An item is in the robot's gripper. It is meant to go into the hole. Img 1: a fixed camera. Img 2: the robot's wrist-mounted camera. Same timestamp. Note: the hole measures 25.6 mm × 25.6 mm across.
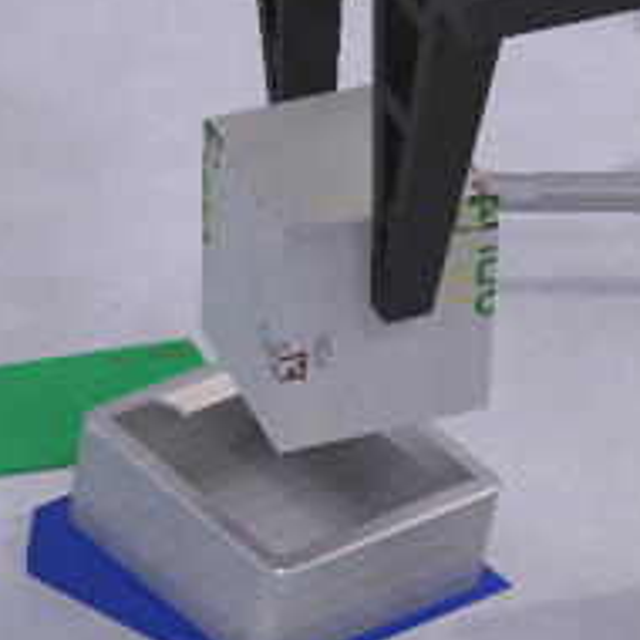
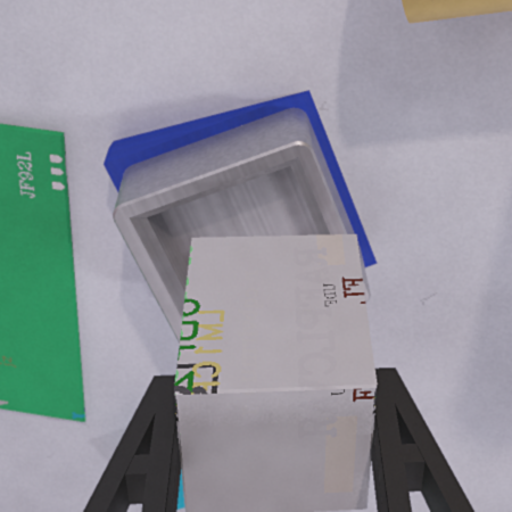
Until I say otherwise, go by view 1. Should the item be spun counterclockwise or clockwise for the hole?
Counterclockwise
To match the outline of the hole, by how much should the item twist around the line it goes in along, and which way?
Anticlockwise, 20°.
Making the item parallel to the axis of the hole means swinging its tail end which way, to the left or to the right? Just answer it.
right
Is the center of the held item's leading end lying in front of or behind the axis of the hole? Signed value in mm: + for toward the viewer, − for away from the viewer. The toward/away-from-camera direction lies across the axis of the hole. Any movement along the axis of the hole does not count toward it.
3.0
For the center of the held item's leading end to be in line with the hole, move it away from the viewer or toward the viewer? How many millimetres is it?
away, 3.0 mm
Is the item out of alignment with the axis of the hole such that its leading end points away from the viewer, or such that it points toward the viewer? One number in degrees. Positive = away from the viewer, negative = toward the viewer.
2
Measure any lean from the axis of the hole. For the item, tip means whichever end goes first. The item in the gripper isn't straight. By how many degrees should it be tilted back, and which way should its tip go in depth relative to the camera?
2°, tip toward the camera
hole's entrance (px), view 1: x=292, y=446
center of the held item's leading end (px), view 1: x=342, y=370
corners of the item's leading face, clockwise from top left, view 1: x=200, y=331, x=405, y=287, x=488, y=409, x=278, y=455
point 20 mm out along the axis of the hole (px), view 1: x=321, y=302
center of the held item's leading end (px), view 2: x=275, y=295
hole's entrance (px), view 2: x=246, y=258
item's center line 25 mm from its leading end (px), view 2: x=276, y=430
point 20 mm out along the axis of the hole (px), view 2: x=247, y=333
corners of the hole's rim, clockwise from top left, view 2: x=145, y=223, x=291, y=171, x=341, y=291, x=205, y=339
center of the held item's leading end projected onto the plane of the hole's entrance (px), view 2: x=272, y=247
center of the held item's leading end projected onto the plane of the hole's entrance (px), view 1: x=322, y=468
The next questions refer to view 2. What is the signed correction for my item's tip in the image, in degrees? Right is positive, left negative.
-2°
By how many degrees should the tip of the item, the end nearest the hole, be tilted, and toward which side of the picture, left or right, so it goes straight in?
2° to the left
